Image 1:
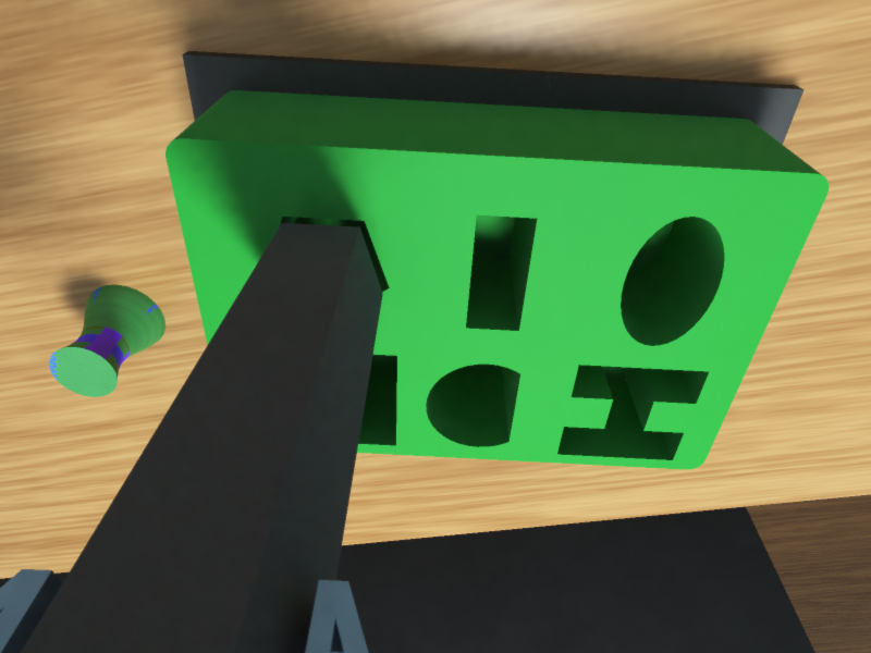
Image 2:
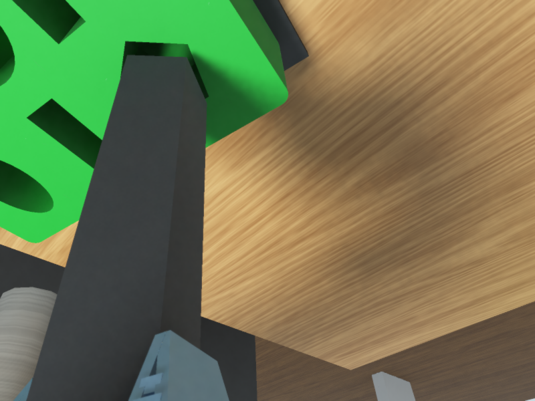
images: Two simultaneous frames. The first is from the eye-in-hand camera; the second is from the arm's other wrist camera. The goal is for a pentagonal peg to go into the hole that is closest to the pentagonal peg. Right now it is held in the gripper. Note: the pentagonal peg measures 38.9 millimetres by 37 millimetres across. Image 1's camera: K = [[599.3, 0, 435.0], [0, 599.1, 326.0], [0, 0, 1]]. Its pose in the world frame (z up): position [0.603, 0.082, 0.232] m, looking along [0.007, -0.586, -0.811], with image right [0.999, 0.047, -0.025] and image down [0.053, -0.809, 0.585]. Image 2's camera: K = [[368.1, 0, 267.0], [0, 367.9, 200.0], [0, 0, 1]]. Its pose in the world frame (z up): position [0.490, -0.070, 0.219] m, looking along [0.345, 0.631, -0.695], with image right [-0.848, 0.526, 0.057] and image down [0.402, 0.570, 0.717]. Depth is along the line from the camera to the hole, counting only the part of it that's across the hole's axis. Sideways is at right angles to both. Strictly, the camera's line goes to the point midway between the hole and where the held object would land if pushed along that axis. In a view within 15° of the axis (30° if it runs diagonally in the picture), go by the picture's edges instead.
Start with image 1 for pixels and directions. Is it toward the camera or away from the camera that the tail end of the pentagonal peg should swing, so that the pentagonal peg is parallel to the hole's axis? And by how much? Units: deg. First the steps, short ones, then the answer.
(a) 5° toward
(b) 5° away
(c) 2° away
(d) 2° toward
If it were straight, the pentagonal peg would be seen about 33° from end-on
It's seen about 28° from end-on
Its tail end leans 33 - 28 = 5° toward the camera, so its tip points away from the camera
=> b
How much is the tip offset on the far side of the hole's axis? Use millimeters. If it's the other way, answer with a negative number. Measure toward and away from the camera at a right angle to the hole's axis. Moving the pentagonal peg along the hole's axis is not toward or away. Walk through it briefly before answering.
Image 1: tip at [323, 271], hole at [326, 267]
Image 2: tip at [162, 88], hole at [162, 81]
Let g be the gap along the axis, d the offset away from image 1's camera, and s the offset to the right in image 1
s ≈ -0.5 mm
In image 1 it looks 1.6 mm out along the axis: 0.53 g + 0.85 d = 1.6
In image 2 it looks 3.0 mm out along the axis: 0.5 g - 0.68 d + 0.53 s = 3.0
Solving: g = 4.9 mm, d = -1.2 mm
=> -1.2
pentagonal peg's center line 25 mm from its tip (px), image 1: [309, 309]
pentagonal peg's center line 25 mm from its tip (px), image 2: [157, 124]
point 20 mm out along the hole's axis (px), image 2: [155, 104]
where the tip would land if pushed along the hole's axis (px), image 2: [164, 83]
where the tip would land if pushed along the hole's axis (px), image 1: [326, 264]
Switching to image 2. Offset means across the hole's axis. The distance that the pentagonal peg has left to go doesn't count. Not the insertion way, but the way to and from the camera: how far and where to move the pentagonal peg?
0.6 mm closer to the camera
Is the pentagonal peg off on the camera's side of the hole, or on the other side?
the other side
